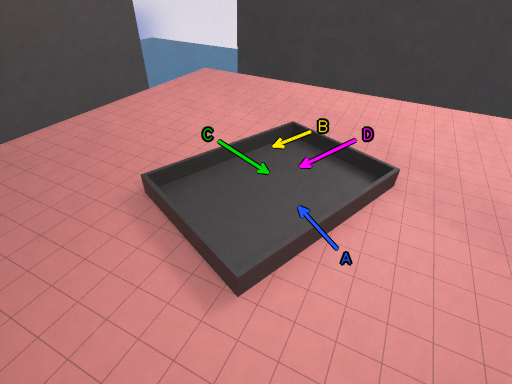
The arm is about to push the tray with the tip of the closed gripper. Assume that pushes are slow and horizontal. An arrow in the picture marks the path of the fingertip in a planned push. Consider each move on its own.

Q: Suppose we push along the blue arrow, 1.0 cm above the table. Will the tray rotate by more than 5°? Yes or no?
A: No

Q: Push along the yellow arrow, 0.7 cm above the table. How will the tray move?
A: It slides, and turns counterclockwise by about 15° (seen from above).

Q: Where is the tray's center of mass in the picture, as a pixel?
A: (274, 185)
